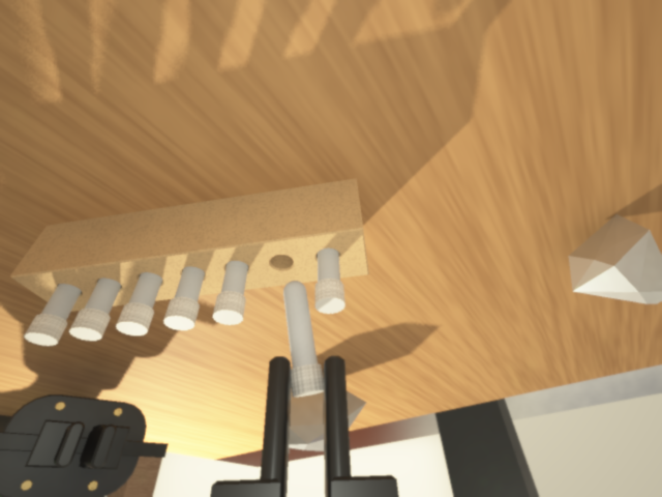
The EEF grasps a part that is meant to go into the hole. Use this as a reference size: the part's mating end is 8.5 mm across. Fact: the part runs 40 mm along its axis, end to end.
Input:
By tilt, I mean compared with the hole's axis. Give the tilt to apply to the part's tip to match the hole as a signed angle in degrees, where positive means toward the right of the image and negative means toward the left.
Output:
+10°
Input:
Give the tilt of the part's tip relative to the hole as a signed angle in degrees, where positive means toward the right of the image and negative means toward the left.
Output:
-10°
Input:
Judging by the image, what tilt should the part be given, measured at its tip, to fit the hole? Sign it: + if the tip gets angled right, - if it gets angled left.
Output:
10°
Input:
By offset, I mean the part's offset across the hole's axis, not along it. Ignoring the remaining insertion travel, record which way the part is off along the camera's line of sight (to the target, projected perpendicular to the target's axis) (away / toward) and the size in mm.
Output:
Toward, 2 mm
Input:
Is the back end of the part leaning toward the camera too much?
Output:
No
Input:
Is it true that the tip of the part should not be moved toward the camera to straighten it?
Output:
Yes
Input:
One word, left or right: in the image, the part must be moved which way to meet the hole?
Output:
left
